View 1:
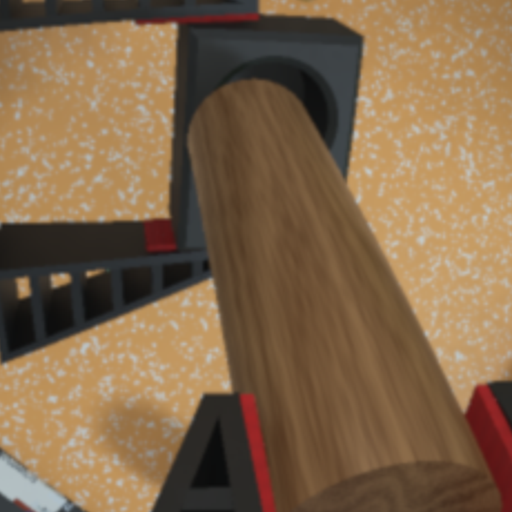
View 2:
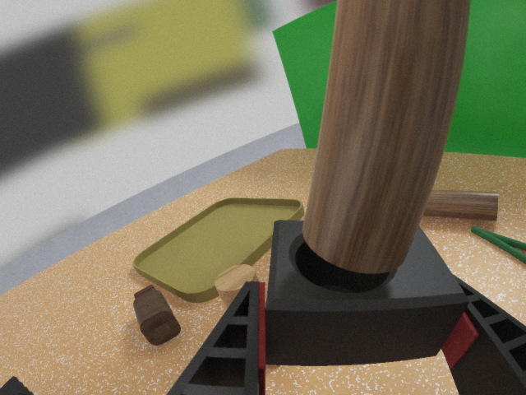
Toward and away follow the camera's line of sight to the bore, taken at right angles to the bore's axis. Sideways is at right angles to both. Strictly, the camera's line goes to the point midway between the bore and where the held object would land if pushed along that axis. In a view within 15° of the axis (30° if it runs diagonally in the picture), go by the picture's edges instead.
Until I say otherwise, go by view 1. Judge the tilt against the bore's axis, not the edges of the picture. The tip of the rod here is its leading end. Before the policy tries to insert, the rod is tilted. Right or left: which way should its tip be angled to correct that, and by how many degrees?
Left, 2 degrees
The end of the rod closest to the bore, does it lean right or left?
It leans right.
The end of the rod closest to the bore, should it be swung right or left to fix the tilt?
It should be swung left.
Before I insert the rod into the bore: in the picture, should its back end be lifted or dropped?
Lifted
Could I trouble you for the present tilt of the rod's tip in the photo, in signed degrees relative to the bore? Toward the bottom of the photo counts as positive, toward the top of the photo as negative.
-5°
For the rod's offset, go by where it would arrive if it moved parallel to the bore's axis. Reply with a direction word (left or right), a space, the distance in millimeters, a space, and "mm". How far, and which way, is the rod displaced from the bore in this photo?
left 8 mm
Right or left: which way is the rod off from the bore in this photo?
It's off to the left.
